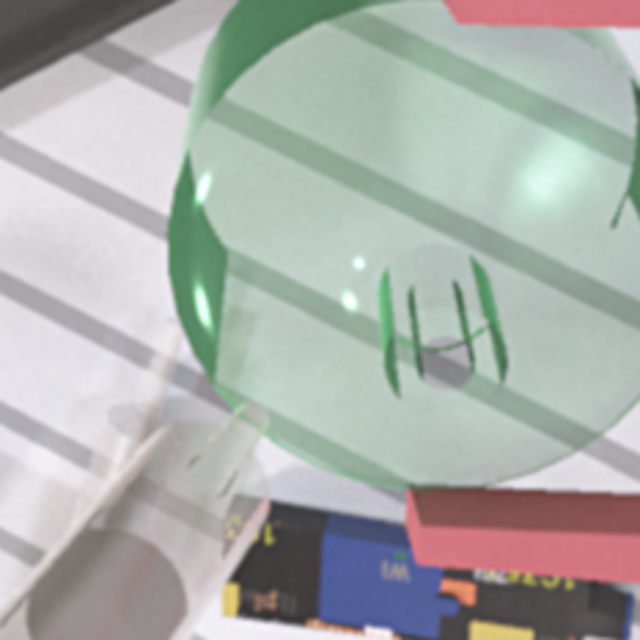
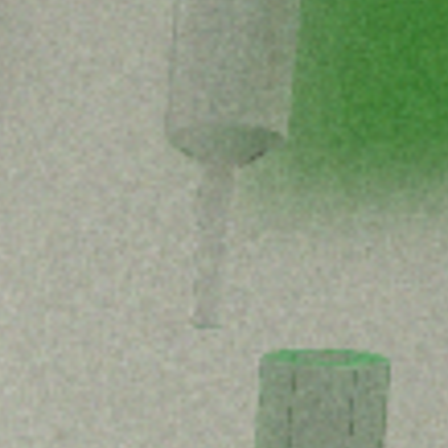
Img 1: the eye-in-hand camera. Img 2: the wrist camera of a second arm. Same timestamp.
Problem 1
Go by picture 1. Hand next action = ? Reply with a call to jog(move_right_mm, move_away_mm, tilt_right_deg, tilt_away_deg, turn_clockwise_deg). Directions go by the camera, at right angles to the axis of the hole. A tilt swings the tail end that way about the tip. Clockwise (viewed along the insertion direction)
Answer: jog(20.3, -5.4, 12, 7, 0)
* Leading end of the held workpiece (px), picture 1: [252, 418]
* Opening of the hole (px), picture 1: [445, 363]
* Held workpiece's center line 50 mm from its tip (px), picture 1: [110, 607]
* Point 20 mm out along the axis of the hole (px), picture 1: [459, 448]
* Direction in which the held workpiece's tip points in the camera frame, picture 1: [0.37, -0.19, 0.91]
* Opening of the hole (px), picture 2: [325, 356]
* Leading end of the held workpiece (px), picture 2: [207, 327]
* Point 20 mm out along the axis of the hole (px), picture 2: [340, 151]
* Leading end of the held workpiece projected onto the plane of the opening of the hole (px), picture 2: [207, 332]
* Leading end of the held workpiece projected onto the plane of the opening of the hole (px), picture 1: [252, 415]
